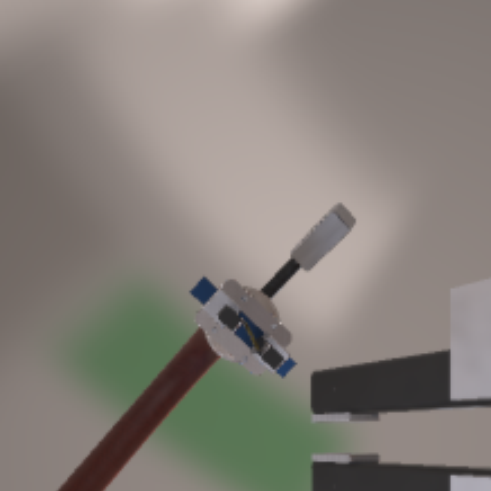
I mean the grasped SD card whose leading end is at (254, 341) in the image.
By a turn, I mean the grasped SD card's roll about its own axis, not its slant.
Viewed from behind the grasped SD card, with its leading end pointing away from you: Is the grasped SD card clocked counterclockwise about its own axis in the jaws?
Yes
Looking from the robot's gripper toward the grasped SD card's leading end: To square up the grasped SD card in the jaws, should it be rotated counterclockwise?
No
